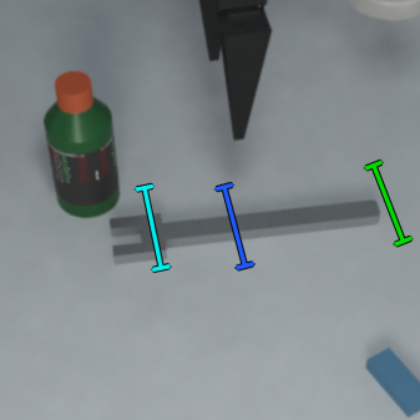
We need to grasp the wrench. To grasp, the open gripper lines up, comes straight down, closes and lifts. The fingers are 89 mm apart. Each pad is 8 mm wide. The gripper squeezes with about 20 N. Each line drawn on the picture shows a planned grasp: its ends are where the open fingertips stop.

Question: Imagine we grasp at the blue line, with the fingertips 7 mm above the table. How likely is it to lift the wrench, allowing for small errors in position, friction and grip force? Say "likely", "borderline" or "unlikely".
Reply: likely
